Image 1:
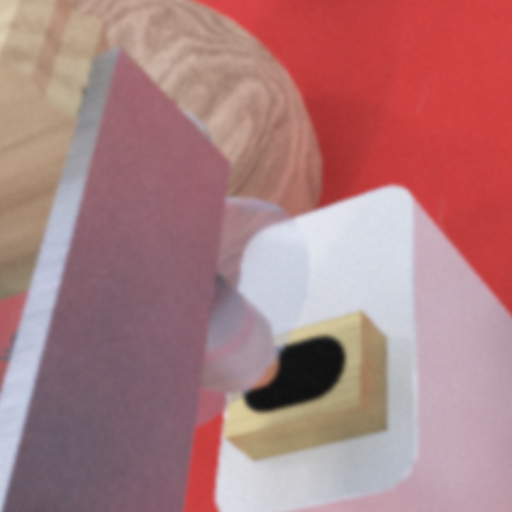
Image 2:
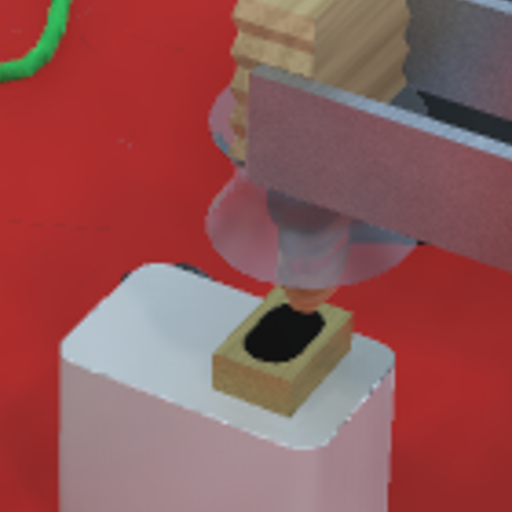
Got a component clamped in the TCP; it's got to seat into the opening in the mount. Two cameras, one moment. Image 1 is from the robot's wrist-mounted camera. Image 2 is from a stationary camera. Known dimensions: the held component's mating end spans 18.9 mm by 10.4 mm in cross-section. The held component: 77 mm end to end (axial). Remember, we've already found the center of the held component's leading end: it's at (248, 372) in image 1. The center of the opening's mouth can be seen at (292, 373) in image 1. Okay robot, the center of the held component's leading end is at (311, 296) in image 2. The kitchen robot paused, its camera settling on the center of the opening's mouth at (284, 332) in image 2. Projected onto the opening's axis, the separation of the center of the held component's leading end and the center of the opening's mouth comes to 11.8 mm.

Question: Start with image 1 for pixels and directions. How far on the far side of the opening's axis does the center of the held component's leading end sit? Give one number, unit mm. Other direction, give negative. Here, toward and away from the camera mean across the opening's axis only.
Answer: -4.1

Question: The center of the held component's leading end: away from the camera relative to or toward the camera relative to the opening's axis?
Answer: toward

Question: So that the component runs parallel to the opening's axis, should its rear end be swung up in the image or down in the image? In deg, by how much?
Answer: 0°

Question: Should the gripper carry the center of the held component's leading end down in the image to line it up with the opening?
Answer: no
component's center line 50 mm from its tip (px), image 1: (47, 194)
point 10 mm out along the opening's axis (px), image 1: (260, 344)
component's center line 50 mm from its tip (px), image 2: (320, 85)
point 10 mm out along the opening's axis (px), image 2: (285, 292)
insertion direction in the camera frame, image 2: [-0.03, 0.91, 0.41]
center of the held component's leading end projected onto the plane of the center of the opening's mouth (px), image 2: (309, 344)
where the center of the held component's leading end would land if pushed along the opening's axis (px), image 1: (287, 407)
